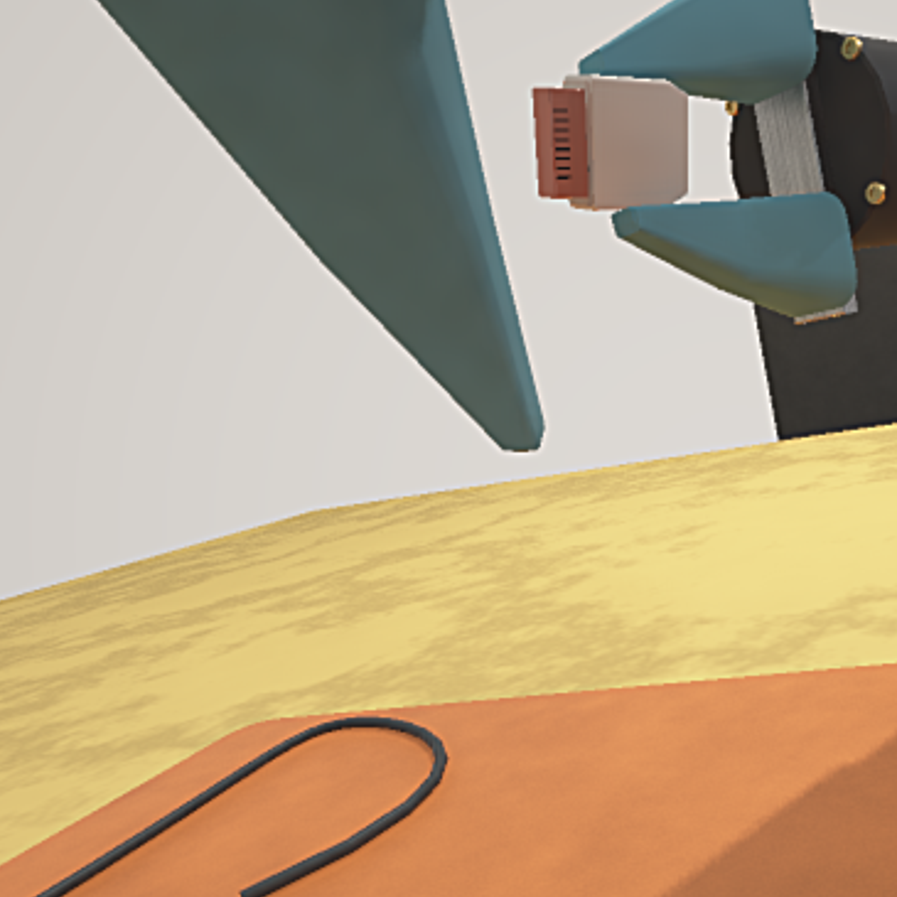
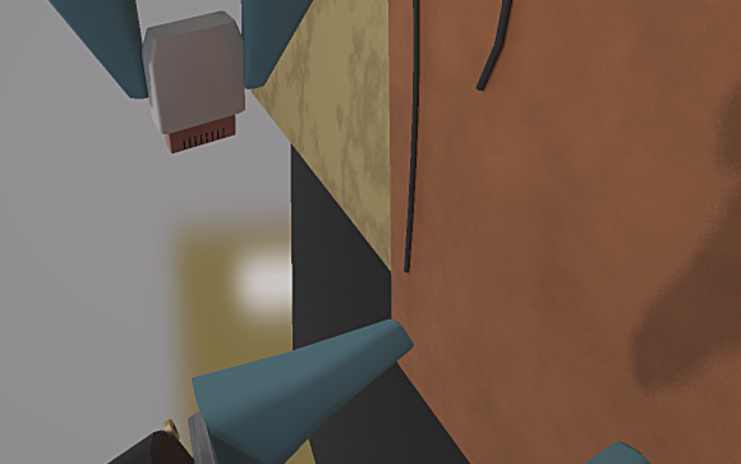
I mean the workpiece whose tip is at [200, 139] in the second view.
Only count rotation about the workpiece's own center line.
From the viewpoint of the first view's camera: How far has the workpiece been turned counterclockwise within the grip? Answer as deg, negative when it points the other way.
-18

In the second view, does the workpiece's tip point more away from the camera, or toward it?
away
